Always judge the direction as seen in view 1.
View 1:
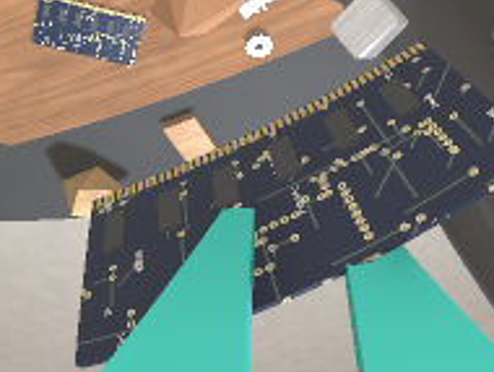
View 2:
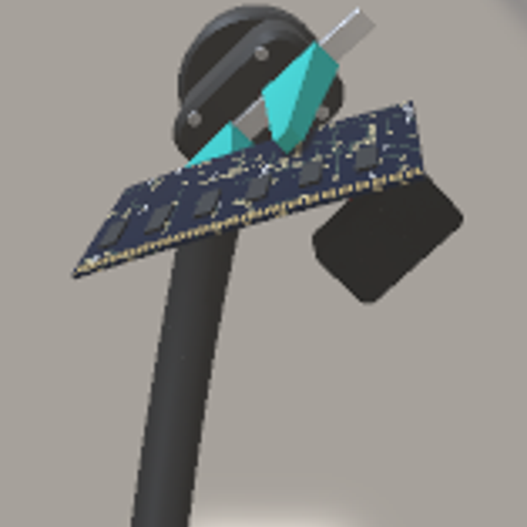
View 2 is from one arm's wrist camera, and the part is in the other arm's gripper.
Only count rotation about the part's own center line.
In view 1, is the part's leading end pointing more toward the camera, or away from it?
away
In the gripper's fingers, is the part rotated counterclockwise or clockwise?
counterclockwise
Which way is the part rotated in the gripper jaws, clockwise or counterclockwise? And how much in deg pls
counterclockwise, 24 degrees
